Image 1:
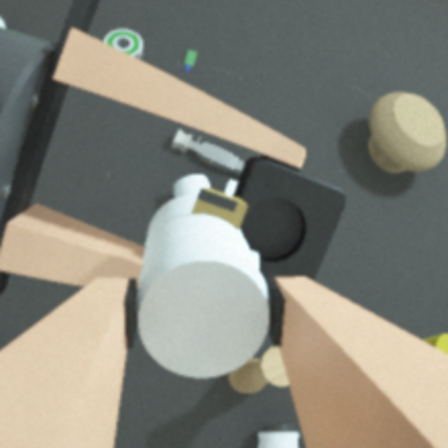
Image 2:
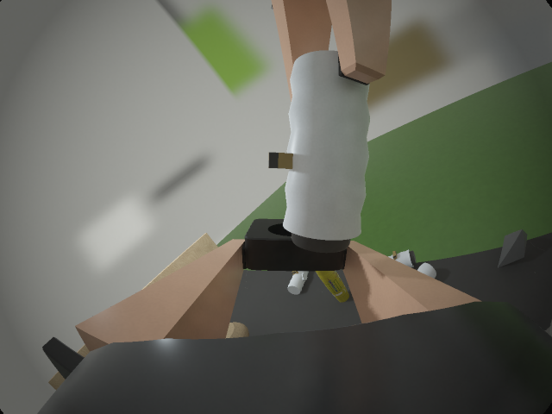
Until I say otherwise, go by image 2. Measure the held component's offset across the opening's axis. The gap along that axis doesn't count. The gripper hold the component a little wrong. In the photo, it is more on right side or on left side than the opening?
Right side
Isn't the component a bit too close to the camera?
Yes
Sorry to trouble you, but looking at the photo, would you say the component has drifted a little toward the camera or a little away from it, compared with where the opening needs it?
toward
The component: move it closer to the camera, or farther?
Farther
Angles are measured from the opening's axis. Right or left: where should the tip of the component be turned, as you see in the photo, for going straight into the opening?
right
